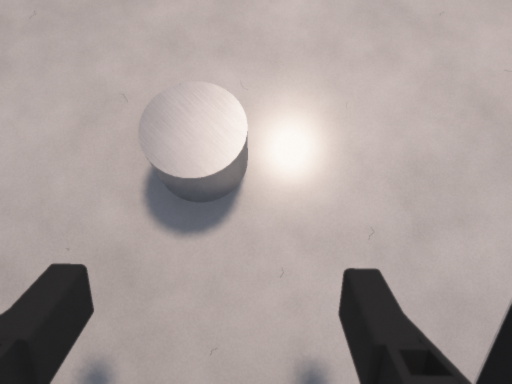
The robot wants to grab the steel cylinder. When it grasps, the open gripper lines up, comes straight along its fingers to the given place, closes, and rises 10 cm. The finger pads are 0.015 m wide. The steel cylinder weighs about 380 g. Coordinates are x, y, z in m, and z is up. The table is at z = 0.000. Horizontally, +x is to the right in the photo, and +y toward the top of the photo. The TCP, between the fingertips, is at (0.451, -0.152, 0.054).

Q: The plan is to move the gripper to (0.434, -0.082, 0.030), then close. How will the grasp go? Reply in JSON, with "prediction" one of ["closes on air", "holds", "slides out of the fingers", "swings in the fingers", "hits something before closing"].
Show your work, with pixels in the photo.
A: Open fingertips: (96, 118) and (273, 122)
Their height above the table: 0.030 m
Way in: clear.
The fingers overlap it by 0.008 m from their tips.
Width at the pads: 0.043 m
Once gripped, the pads press on it head-on.
Weight: about 380 g
Center of mass: (198, 144)
The pads can hold that.
Answer: {"prediction": "holds"}

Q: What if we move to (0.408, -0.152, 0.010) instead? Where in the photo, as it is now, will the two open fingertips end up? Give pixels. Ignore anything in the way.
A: (26, 296) and (208, 299)

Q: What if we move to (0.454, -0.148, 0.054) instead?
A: (102, 275) and (349, 279)

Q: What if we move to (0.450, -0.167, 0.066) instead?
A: (56, 350) and (352, 354)
